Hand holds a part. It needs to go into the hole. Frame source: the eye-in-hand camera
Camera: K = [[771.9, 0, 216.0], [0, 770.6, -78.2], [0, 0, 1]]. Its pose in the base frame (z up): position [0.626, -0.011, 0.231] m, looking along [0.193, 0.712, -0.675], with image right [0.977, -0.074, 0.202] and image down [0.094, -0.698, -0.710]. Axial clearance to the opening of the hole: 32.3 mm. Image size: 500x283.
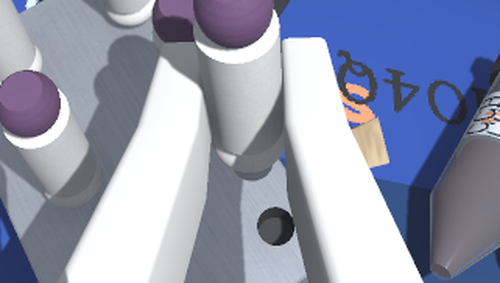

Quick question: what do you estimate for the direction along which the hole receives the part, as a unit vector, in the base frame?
[0.26, 0.14, -0.95]
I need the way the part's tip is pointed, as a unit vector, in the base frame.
[0.29, 0.04, -0.96]
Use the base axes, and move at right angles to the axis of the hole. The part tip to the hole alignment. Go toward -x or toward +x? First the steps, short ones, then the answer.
Move to the right ≈ 5.2 mm, along [0.96, -0.10, 0.25]
Move away from the viewer ≈ -4.0 mm, along [0.06, 0.98, 0.17]
x: 5.2 × 0.96 + -4.0 × 0.06 = 4.8 mm
Final answer: +x
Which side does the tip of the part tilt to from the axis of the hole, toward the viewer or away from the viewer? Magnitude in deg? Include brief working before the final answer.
Tip at [252, 165]
50 mm back along its center line: [237, 38]
If it were straight, that would be at [247, 63]
The difference has a component of 26.5 px away from the viewer
At about 5.17 px/mm, that's 26.5 / 5.17 = 5.1 mm
Its tail end leans asin(5.1 / 50) = 6° that way, so its tip points toward the viewer
Final answer: 6 deg toward
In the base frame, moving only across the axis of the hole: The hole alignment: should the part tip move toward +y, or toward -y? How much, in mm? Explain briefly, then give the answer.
Move to the right ≈ 5.2 mm, along [0.96, -0.10, 0.25]
Move away from the viewer ≈ -4.0 mm, along [0.06, 0.98, 0.17]
y: 5.2 × -0.1 + -4.0 × 0.98 = -4.4 mm
Final answer: 4.4 mm -y
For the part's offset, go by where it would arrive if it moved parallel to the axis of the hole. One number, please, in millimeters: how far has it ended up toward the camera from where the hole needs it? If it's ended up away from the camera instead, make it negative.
-4.0 mm
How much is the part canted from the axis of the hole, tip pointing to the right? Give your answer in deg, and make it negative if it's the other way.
2
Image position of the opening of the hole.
[275, 226]
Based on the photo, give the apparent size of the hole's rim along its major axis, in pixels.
39
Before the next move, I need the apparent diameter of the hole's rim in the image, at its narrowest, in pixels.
37
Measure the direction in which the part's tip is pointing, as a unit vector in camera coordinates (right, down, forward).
[0.09, 0.68, 0.73]
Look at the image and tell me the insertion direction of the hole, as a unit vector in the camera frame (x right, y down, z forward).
[0.05, 0.60, 0.80]
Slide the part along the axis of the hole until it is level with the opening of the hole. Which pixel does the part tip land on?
[255, 209]
